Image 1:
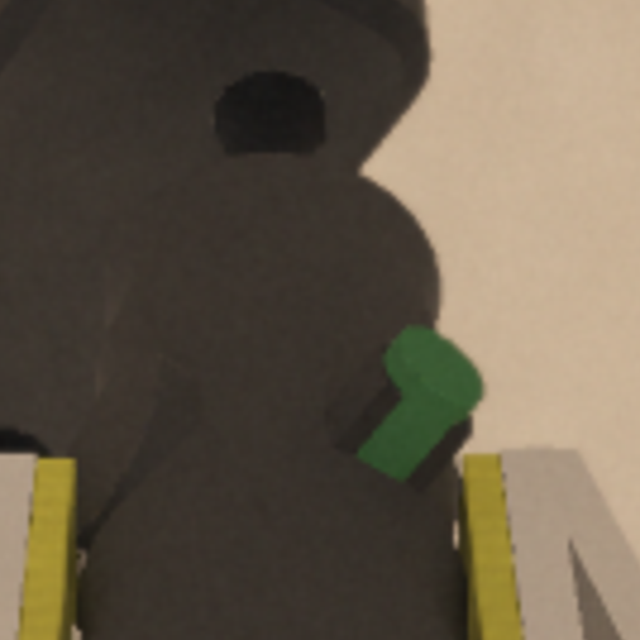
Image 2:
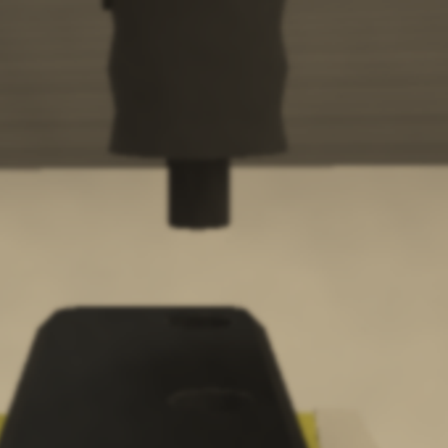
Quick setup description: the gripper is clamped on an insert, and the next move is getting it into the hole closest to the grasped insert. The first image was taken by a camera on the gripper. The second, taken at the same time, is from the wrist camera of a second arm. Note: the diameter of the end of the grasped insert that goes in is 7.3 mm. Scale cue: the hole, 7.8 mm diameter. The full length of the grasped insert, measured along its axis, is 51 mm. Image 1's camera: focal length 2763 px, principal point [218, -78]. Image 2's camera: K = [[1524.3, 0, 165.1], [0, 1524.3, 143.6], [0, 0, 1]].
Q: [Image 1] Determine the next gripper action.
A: It's lined up and straight, so push it straight in.
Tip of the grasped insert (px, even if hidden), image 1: [272, 214]
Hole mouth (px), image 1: [271, 120]
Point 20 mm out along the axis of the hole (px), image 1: [273, 295]
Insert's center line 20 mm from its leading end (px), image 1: [272, 409]
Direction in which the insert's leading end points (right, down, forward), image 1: [0.02, -0.47, 0.88]
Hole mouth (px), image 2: [199, 321]
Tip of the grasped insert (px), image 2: [198, 225]
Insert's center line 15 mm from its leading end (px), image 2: [198, 95]
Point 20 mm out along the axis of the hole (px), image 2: [198, 149]
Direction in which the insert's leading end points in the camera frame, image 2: [0.01, 1.00, 0.09]
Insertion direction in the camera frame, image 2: [0.00, 1.00, 0.09]
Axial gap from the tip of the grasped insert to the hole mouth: 0.0112 m
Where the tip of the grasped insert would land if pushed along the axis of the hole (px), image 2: [198, 321]
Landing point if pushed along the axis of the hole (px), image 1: [271, 120]
